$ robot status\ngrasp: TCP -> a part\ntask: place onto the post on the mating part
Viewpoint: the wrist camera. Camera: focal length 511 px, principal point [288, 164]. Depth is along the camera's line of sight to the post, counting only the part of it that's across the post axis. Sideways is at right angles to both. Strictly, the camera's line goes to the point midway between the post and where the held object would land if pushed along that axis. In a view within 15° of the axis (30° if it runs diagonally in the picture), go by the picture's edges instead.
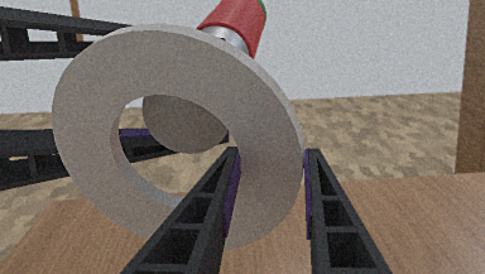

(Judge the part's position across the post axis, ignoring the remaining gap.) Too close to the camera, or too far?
Too far.
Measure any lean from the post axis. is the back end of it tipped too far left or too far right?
left
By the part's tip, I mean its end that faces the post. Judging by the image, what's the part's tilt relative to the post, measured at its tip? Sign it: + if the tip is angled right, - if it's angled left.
3°
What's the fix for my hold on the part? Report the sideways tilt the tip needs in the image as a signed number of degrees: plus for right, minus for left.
-3°
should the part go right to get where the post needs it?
no
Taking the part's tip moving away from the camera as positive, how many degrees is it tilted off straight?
-12°
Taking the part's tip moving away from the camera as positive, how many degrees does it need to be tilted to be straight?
12°
